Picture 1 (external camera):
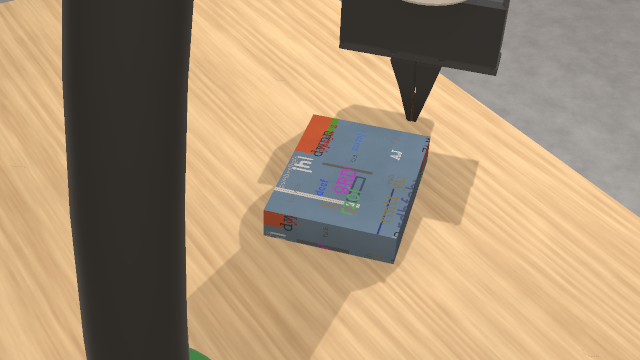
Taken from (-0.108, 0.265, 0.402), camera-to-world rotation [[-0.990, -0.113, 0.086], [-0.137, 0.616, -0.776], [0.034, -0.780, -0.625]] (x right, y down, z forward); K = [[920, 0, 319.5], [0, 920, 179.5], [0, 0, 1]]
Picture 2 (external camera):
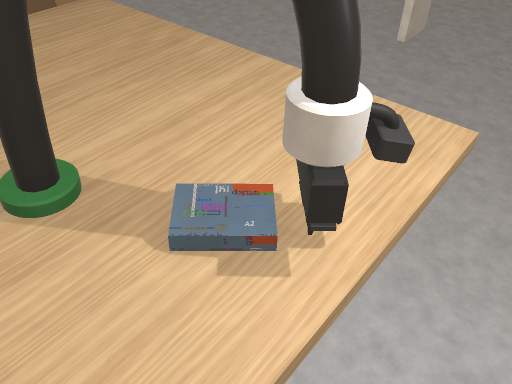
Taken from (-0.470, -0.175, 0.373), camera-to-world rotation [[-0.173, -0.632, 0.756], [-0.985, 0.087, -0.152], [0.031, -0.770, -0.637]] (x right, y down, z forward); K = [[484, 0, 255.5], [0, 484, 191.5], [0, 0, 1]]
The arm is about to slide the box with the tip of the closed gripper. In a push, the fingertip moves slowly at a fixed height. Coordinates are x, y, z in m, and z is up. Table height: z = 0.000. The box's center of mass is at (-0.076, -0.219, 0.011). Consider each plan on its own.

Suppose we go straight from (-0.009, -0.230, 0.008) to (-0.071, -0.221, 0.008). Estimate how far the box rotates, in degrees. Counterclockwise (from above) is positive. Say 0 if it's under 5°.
0

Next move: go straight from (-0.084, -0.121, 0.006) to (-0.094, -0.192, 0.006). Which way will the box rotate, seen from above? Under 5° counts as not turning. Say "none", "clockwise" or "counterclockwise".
counterclockwise

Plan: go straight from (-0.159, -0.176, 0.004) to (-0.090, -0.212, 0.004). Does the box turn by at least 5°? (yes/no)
no

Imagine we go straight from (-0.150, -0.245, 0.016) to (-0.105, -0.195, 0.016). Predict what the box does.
It slides, and turns clockwise by about 15° (seen from above).

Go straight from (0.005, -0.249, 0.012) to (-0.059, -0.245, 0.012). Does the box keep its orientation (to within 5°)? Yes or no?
No

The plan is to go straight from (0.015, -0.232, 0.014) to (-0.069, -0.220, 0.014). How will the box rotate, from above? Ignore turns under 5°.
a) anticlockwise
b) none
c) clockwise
b

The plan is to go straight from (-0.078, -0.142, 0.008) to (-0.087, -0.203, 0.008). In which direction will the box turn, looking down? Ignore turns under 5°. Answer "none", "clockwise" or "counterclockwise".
counterclockwise

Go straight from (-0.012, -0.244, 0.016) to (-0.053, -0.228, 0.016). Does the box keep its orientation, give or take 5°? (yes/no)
yes

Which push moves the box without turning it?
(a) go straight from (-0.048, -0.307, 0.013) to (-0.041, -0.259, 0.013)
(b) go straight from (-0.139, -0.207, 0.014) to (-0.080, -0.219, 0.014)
(b)

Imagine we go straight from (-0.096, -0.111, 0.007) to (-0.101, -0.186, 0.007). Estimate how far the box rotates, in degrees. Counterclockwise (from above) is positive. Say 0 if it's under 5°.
9

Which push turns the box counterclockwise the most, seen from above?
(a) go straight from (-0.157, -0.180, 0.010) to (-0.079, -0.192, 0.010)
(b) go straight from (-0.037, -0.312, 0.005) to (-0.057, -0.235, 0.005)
(b)

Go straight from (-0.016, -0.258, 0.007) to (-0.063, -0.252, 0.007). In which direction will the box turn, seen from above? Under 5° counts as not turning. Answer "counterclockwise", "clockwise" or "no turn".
clockwise
